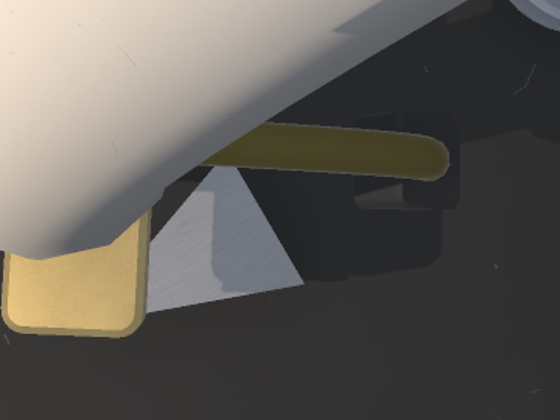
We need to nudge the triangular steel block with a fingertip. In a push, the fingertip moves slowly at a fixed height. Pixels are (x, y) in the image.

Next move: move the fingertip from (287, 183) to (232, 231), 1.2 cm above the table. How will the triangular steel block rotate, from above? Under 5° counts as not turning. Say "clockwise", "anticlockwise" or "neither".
neither
